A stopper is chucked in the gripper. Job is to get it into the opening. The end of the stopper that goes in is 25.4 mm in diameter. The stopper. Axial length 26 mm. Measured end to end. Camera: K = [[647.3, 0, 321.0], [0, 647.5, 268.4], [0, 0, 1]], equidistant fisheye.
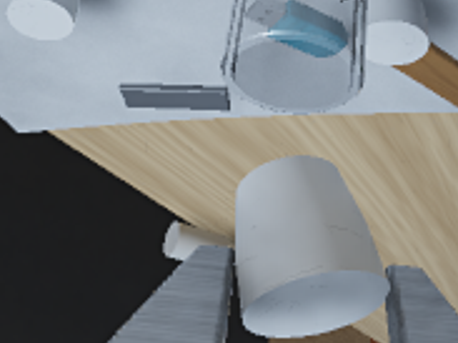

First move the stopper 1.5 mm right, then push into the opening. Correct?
No. That move goes the wrong way. Swing the stopper's back end 16 degrees left and 10 degrees away from the camera, pivoting on its leading end. Shift the stopper 1.5 mm left. Then push it straight in.

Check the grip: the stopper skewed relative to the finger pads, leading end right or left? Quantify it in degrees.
Left, 15 degrees
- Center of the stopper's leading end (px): [288, 188]
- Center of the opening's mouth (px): [292, 77]
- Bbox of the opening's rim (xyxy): [231, 39, 353, 109]
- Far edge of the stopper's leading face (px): [288, 215]
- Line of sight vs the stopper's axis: 57 degrees
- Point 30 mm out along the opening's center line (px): [279, 205]

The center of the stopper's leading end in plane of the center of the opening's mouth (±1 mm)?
No
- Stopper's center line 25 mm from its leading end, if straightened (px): [277, 312]
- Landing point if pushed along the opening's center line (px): [299, 77]
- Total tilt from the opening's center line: 18 degrees
